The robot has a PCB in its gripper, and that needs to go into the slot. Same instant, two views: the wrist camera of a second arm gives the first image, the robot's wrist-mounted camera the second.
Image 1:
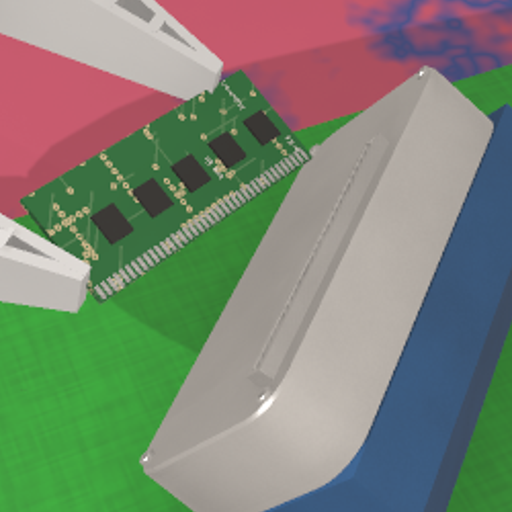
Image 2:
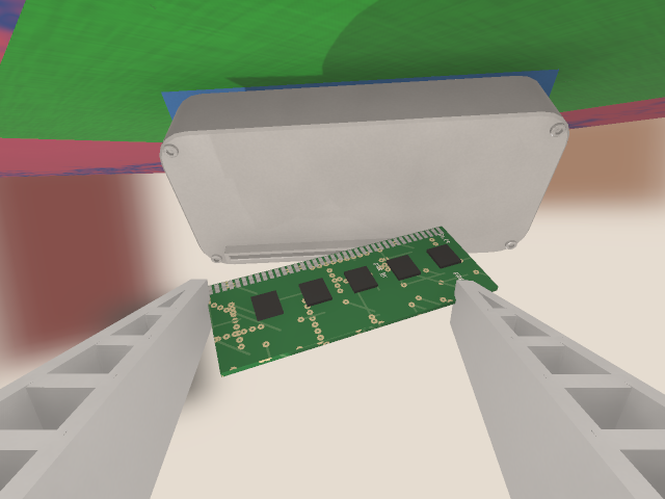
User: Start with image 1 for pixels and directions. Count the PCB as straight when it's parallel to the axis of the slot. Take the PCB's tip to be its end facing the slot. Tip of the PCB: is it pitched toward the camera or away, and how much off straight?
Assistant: Toward, 18.0°

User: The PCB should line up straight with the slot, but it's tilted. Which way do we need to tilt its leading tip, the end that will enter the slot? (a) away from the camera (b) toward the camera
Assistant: a

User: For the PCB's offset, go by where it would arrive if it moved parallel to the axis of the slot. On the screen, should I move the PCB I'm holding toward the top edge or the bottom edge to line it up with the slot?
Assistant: top

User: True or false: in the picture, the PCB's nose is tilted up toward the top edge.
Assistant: False

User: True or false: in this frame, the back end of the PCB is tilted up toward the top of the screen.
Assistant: True

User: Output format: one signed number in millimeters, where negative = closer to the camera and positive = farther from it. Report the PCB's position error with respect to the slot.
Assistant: 16.4
